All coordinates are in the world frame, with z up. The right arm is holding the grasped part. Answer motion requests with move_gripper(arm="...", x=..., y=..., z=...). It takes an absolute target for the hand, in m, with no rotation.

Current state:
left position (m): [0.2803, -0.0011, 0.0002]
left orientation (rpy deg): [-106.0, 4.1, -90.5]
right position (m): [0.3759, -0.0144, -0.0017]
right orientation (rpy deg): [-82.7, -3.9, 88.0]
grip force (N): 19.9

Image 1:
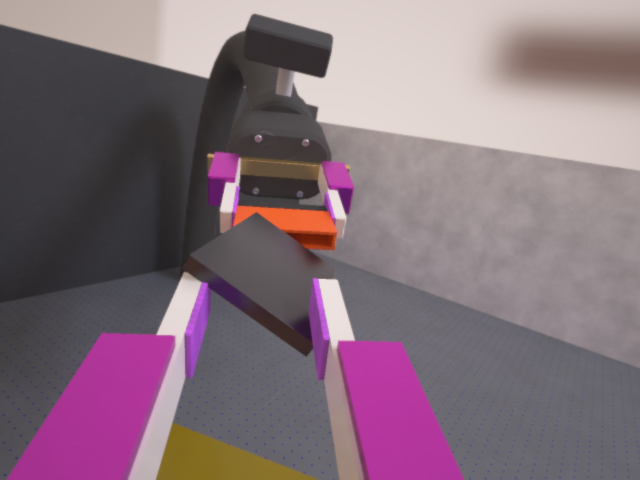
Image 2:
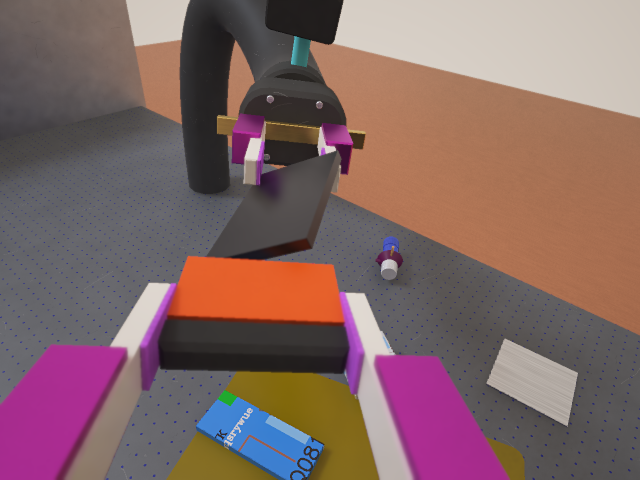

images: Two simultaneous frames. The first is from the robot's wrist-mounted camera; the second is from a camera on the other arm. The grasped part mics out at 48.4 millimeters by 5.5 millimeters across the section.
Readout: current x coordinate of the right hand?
0.3759
